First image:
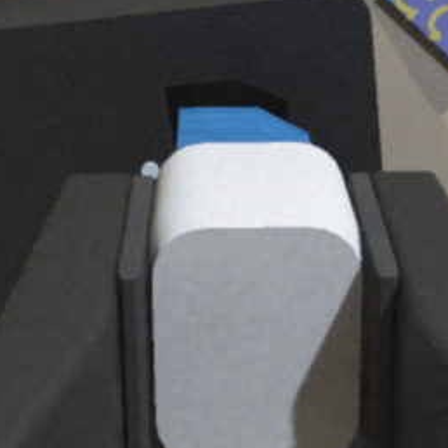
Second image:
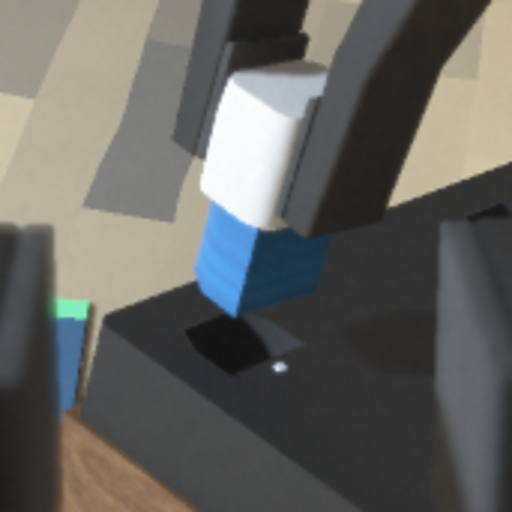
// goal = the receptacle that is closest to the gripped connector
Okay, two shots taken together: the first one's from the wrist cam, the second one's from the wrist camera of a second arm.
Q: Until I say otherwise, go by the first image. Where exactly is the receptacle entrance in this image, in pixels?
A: [232, 161]

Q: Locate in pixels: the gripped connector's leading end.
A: [244, 193]

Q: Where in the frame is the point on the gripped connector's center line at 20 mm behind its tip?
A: [250, 263]

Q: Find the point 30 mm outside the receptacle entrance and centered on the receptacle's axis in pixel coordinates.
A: [237, 261]

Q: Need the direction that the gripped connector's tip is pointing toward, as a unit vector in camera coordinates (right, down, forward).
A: [0.00, -0.30, 0.96]

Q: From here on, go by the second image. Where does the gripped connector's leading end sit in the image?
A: [249, 284]

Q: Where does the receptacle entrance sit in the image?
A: [238, 339]

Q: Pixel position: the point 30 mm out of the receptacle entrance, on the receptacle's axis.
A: [279, 193]

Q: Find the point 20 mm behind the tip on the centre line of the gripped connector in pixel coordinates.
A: [275, 185]

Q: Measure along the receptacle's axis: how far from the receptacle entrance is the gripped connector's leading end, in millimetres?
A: 10.8 mm

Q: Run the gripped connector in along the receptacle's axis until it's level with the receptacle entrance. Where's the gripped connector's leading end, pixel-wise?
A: [234, 336]

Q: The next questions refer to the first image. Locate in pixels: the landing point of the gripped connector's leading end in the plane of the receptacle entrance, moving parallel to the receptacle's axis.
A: [242, 162]

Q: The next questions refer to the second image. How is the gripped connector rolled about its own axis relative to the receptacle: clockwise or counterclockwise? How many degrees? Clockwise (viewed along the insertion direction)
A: 6 degrees clockwise

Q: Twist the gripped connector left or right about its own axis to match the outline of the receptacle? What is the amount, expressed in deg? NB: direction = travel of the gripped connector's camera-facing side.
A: 6 degrees right

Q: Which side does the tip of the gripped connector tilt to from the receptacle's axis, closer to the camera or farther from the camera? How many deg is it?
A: 0 degrees

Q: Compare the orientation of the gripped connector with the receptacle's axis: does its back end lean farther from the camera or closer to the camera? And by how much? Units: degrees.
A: 0 degrees

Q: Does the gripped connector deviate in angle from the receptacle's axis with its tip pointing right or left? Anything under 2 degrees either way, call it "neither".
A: neither

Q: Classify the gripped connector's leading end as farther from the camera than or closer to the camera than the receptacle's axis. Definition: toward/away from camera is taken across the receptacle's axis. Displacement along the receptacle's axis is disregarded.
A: Farther

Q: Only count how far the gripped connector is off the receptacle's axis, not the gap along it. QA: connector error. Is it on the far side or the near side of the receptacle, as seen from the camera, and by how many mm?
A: Far side, 0.7 mm
